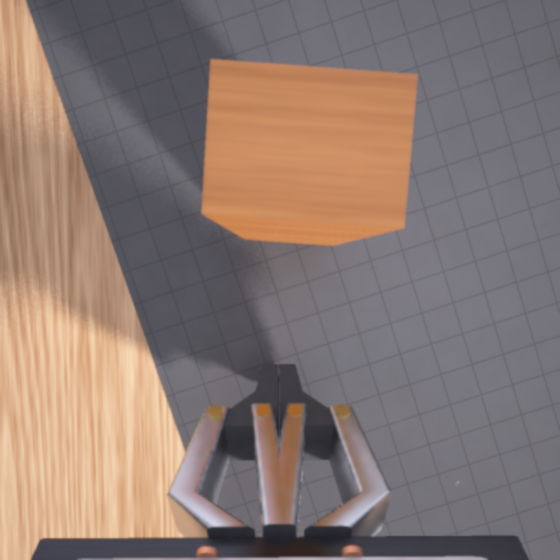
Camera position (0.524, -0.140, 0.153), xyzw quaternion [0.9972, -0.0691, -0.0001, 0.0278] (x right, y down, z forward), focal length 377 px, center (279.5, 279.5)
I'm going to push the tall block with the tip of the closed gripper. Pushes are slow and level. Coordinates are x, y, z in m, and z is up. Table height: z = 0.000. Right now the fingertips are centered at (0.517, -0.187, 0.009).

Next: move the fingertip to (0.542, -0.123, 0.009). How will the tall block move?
It slides, and turns counterclockwise by about 30° (seen from above).

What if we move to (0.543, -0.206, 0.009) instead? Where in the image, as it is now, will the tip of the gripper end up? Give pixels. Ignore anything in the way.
(350, 421)
